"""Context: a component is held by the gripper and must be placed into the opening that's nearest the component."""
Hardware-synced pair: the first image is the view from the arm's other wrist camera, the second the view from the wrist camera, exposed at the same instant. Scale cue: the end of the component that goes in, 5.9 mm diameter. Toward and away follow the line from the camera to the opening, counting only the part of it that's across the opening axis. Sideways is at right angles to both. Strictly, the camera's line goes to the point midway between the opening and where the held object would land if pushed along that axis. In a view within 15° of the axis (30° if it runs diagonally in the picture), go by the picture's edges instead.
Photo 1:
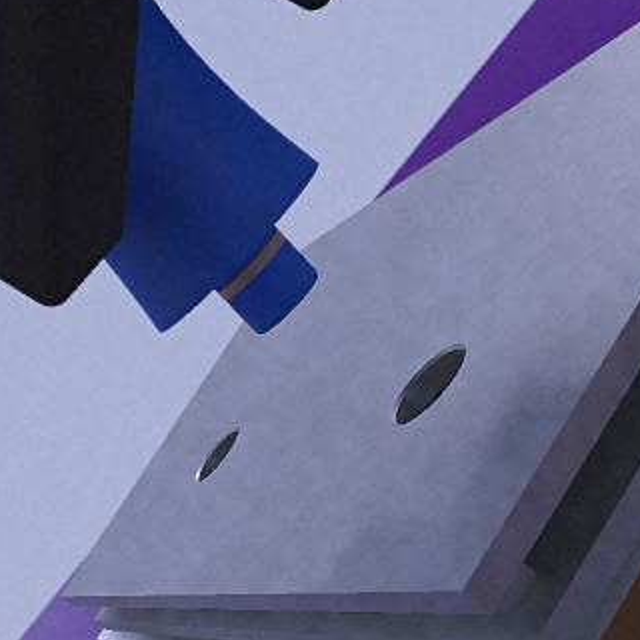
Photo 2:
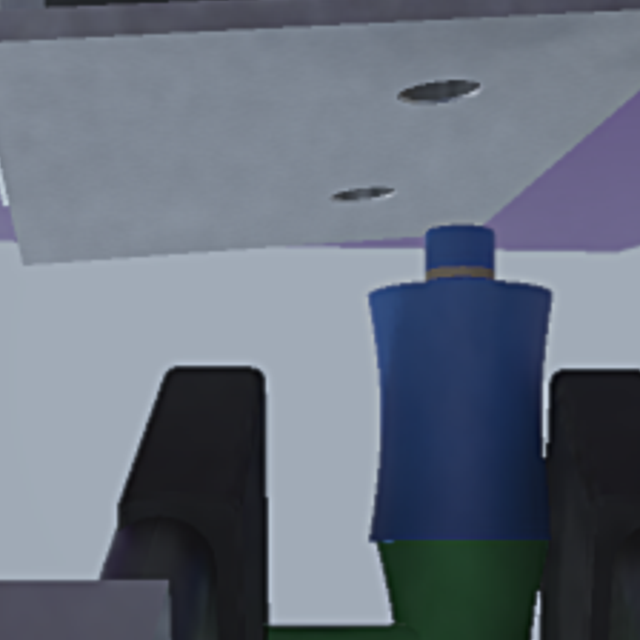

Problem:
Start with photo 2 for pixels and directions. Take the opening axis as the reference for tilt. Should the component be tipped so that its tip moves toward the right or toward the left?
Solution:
Its tip should move toward the left.

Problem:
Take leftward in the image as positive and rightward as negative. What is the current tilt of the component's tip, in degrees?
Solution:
-6°

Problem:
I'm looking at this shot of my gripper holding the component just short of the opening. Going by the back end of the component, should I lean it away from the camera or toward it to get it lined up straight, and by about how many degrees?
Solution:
Away from the camera, 2°

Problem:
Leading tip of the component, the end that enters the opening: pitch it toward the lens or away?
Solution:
Toward the lens

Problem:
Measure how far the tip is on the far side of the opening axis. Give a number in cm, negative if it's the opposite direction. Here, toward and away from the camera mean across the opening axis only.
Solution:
0.27

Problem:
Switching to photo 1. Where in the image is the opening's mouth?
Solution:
(427, 384)

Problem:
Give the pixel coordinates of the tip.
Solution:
(288, 304)

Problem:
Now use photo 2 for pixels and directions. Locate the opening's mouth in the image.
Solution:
(440, 92)

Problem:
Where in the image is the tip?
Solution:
(459, 231)

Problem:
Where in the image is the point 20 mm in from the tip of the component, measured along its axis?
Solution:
(462, 472)

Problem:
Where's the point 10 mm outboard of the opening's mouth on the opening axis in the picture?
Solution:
(453, 212)

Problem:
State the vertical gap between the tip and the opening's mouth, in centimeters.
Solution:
1.12 cm

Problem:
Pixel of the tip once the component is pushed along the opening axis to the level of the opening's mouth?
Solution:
(445, 99)

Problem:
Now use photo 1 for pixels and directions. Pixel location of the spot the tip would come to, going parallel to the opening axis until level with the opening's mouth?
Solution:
(401, 401)
